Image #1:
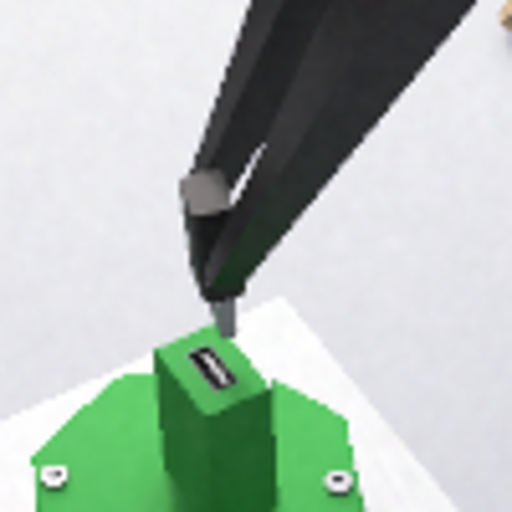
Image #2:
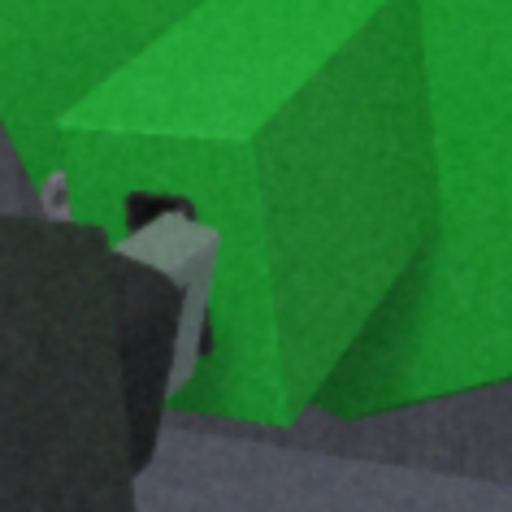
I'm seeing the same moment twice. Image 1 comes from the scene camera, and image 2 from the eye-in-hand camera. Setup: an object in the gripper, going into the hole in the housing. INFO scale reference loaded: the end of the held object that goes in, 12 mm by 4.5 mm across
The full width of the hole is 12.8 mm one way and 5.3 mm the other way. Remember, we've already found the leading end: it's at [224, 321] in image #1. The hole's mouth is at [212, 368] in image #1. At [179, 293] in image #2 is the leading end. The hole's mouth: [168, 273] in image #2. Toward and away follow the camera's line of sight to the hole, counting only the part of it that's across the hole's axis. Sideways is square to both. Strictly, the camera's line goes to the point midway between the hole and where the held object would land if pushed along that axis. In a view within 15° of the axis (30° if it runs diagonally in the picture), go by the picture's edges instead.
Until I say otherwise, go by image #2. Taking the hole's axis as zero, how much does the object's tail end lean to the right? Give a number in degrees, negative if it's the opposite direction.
-5
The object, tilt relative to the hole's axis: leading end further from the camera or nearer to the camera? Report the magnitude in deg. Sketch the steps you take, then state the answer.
If it were straight, the object would be seen about 37° from end-on
It's seen about 32° from end-on
Its tail end leans 37 - 32 = 5° nearer to the camera, so its leading end points further from the camera
Answer: Further, 5°
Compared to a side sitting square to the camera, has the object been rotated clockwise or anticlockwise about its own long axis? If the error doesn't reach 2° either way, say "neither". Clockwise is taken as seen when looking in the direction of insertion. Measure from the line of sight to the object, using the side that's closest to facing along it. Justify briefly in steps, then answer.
Across its leading end, its midline runs from [153, 282] to [207, 305]
Square to the camera, that would run from [161, 268] to [198, 319]
So it's rolled about 36° anticlockwise
Answer: Anticlockwise
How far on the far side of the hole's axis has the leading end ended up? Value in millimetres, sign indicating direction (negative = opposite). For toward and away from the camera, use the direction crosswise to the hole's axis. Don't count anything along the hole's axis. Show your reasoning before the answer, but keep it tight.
Image #2: leading end at [179, 293], hole at [168, 273]
Image #1: leading end at [224, 321], hole at [212, 368]
Let g be the gap along the axis, d the offset away from image #2's camera, and s the offset to the right in image #2
s ≈ 1.6 mm
In image #2 it looks 0.5 mm out along the axis: 0.6 g + 0.8 d - 0.01 s = 0.5
In image #1 it looks 10.2 mm out along the axis: 0.67 g - 0.71 d - 0.23 s = 10.2
Solving: g = 9.2 mm, d = -6.2 mm
Answer: -6.2
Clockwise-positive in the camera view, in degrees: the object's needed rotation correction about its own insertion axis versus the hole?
-16°
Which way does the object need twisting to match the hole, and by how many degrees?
Counterclockwise, 16°
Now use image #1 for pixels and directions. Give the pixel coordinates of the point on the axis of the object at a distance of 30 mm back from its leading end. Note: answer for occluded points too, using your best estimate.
[209, 218]
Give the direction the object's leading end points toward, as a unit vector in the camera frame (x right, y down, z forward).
[0.10, 0.78, 0.62]
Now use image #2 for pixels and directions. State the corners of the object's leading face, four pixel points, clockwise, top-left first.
[167, 209], [221, 231], [192, 378], [139, 354]
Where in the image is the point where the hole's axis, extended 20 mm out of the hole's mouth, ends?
[54, 395]
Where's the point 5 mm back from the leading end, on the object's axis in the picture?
[150, 316]
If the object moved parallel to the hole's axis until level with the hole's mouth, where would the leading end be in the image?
[227, 241]
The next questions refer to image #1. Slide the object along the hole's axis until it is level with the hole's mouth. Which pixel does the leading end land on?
[226, 349]
